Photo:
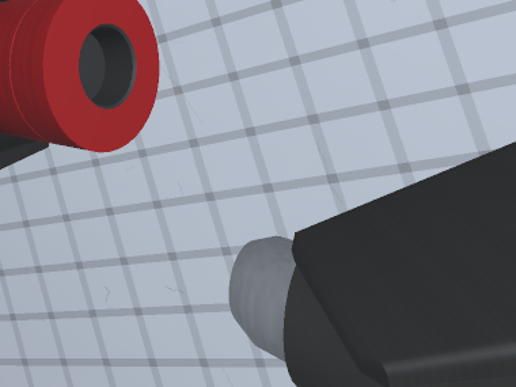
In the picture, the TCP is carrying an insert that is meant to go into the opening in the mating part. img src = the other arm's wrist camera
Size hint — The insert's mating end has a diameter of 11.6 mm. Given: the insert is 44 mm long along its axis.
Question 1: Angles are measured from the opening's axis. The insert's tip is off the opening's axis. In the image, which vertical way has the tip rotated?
Up
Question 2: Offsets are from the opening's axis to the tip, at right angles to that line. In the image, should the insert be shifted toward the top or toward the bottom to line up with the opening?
Toward the top
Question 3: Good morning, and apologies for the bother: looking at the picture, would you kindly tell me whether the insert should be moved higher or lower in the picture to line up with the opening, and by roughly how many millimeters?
Higher, by 25.1 mm
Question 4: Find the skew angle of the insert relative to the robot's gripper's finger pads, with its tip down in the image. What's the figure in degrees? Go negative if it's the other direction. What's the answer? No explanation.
3
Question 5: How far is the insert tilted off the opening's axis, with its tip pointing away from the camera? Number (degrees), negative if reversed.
5
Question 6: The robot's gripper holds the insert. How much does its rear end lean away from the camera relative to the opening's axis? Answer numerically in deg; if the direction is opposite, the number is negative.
-5
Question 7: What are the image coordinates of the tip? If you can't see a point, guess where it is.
(250, 281)
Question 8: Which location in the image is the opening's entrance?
(109, 66)
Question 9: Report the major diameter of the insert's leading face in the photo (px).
85
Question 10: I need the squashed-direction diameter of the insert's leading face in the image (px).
38
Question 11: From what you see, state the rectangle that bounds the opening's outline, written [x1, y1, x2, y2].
[81, 26, 134, 106]
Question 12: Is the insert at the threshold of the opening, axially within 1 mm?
No
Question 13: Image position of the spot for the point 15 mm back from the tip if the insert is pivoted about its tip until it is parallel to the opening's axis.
(415, 342)
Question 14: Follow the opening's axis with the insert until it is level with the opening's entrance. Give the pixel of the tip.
(100, 225)
